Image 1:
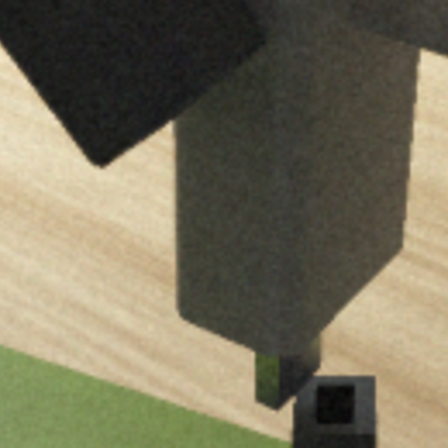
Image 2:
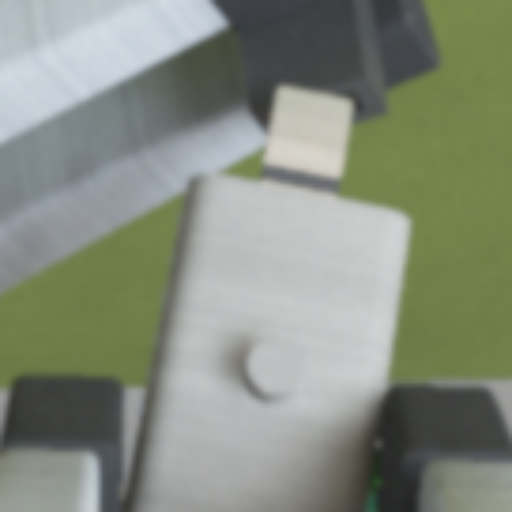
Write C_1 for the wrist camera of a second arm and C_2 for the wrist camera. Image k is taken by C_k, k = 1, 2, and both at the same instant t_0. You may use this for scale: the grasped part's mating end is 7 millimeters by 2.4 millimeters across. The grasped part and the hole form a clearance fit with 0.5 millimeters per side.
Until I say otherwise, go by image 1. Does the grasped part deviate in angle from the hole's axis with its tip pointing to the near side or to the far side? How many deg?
17.0° to the far side
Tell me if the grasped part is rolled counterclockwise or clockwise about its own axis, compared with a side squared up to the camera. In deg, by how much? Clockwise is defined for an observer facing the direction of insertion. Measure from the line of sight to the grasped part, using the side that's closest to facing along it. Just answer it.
30.7° clockwise
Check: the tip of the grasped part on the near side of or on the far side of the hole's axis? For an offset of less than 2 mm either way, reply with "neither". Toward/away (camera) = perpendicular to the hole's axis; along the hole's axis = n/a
neither
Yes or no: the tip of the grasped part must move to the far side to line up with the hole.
no
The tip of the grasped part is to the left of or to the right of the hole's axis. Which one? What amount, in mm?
4 mm left
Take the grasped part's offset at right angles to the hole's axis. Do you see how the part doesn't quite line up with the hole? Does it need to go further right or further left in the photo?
It needs to go further right.
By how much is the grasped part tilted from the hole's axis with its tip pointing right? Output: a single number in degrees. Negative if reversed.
-1.2
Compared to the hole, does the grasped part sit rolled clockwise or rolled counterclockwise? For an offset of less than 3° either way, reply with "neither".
clockwise
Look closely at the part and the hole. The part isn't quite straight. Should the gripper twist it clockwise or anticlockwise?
anticlockwise
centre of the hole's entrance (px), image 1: [335, 403]
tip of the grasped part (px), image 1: [288, 385]
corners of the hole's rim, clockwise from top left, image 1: [316, 383], [354, 384], [354, 424], [314, 422]
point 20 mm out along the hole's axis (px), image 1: [341, 181]
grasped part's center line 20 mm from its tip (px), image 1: [295, 197]
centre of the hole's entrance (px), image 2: [319, 113]
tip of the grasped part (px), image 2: [314, 98]
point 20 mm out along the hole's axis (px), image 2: [345, 294]
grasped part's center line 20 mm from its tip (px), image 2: [279, 294]
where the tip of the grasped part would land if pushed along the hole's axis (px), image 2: [312, 88]
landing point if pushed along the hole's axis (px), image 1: [287, 397]
